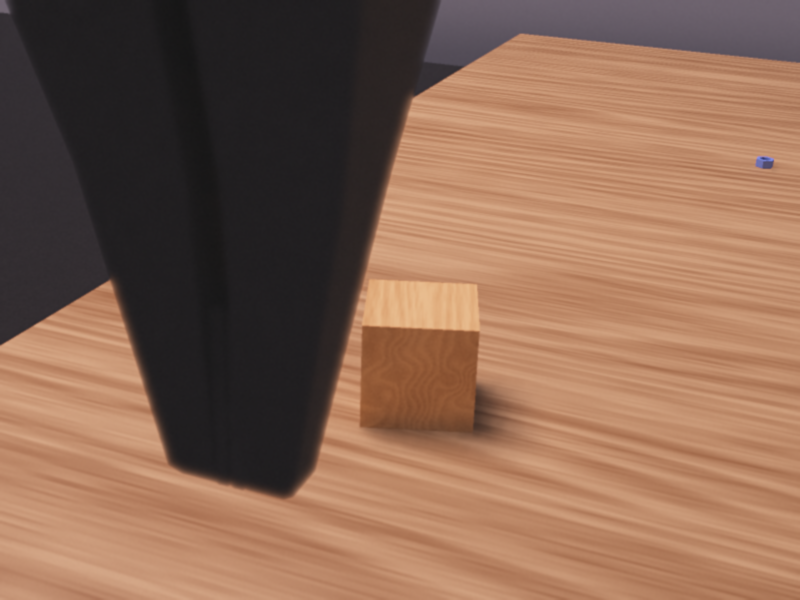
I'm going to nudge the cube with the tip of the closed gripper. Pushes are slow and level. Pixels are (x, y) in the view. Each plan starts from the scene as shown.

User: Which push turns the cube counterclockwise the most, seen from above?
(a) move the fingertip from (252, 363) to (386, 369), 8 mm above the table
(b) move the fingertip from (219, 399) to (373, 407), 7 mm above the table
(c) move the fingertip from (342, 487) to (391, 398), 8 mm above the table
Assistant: (b)

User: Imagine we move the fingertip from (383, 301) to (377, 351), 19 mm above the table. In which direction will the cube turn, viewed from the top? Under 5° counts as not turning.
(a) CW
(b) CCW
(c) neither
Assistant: b

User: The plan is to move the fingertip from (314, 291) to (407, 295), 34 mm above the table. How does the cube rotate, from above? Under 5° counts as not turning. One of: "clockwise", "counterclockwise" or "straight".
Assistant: clockwise

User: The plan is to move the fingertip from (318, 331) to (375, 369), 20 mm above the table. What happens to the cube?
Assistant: It slides, and turns counterclockwise by about 25° (seen from above).

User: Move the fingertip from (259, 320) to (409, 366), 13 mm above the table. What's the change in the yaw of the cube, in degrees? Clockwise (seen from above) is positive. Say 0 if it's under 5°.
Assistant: 25

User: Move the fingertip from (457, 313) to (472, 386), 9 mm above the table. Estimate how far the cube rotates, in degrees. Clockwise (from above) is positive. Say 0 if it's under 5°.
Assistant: 39
